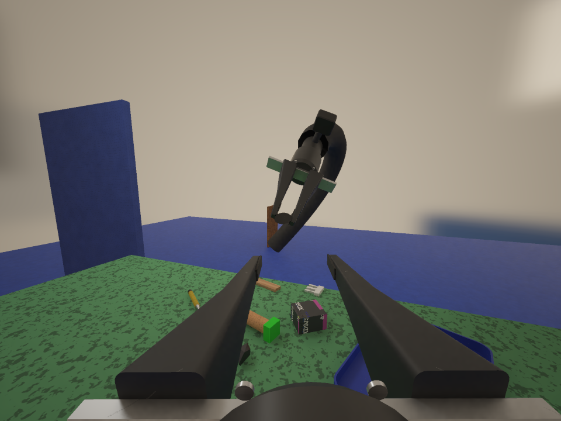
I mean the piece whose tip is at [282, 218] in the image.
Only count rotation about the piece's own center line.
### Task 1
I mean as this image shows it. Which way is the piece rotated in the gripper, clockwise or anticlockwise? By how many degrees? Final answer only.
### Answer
anticlockwise, 27°
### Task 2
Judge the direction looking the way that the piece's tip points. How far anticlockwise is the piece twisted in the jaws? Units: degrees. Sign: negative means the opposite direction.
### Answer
-27
